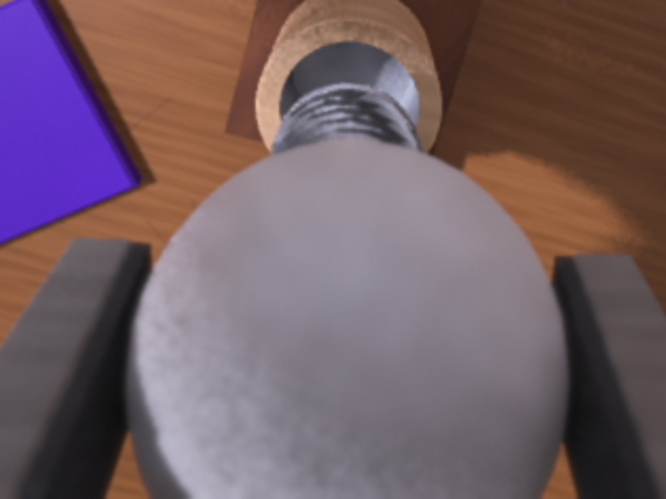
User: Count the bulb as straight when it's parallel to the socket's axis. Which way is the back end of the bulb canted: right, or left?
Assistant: It's canted right.
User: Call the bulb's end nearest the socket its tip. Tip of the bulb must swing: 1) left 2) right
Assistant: 2
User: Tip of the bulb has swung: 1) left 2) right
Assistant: 1
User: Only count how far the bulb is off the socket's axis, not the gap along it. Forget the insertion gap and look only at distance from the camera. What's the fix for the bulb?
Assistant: Move it toward the camera.
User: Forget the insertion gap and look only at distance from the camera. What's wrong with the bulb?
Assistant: Too far from the camera.
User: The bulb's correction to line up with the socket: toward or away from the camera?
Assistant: Toward
